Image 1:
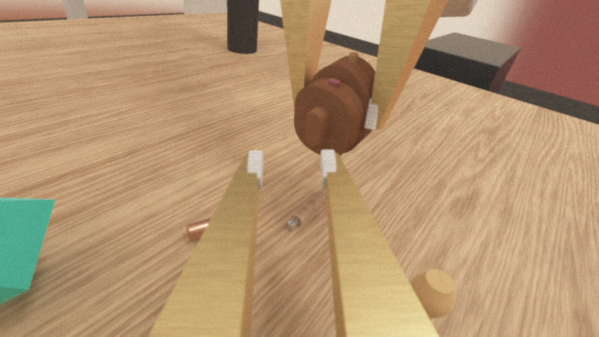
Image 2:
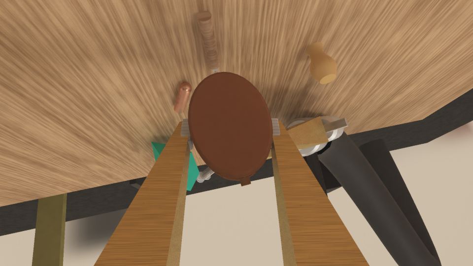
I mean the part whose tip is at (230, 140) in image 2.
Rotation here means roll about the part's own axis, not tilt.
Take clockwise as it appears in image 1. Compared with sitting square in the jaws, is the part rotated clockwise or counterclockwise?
clockwise
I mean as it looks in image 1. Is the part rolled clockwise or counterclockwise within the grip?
clockwise
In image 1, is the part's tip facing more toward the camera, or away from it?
toward
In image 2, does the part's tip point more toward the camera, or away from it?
away
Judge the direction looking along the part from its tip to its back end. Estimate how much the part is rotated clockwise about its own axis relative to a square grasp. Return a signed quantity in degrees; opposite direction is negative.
14.0
